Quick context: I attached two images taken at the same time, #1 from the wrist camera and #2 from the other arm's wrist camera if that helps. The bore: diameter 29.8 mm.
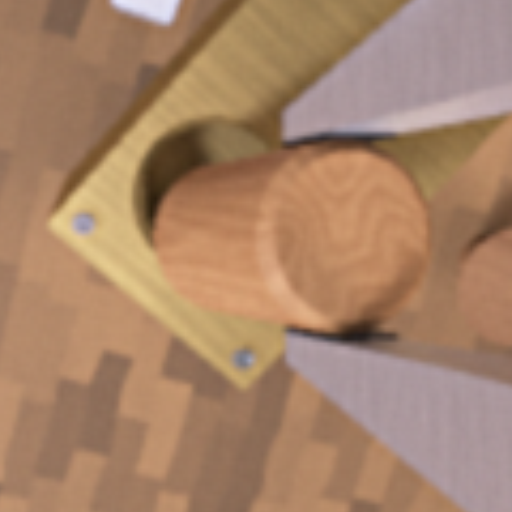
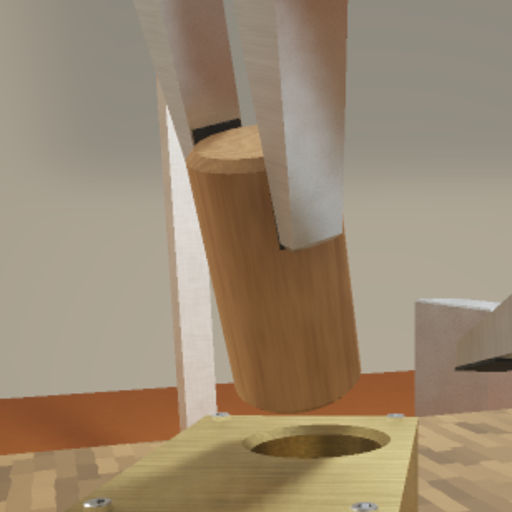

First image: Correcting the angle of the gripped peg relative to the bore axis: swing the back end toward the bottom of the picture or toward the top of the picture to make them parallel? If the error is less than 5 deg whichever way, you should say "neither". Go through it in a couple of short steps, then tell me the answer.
Tip at (221, 237)
50 mm back along its center line: (339, 236)
If it were straight, that would be at (245, 322)
The difference has a component of 77.9 px toward the top of the picture
At about 6.46 px/mm, that's 77.9 / 6.46 = 12.1 mm
Its back end leans asin(12.1 / 50) = 14° that way, so its tip points toward the bottom of the picture
So: down

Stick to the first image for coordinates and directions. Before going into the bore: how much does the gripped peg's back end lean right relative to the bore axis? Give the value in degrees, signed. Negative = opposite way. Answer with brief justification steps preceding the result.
Tip at (221, 237)
50 mm back along its center line: (339, 236)
If it were straight, that would be at (245, 322)
The difference has a component of 95.1 px right
At about 6.71 px/mm, that's 95.1 / 6.71 = 14.2 mm
Its back end leans asin(14.2 / 50) = 16° that way, so its tip points left
So: 16

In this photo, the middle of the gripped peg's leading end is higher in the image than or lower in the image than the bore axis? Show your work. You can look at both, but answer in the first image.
Tip at (221, 237), bore at (214, 197)
Gap along the axis ≈ 12.2 mm
Pushed straight in, it lands at (217, 223)
Its miss has a component of 25.7 px toward the bottom of the picture
Scale that way ≈ 4.7 px/mm
Offset = 25.7 / 4.7 = 5.5 mm
So: lower

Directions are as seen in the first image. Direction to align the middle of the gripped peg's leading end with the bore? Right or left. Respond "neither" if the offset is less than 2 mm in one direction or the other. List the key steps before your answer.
Tip at (221, 237), bore at (214, 197)
Gap along the axis ≈ 12.2 mm
Pushed straight in, it lands at (217, 223)
Its miss has a component of 3.3 px right
Scale that way ≈ 4.82 px/mm
Offset = 3.3 / 4.82 = 0.7 mm
So: neither
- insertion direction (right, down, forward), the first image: [-0.04, -0.25, 0.97]
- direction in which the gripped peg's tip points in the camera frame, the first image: [-0.32, 0.01, 0.95]
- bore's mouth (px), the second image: (316, 439)
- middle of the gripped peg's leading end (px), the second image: (299, 384)
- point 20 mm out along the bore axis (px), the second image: (314, 351)
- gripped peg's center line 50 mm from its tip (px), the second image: (262, 162)
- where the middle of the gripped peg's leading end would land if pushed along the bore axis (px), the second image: (301, 436)

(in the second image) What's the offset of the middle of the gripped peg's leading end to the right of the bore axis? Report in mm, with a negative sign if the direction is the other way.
-3.5

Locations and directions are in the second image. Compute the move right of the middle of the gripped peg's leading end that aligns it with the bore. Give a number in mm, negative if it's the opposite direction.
3.5
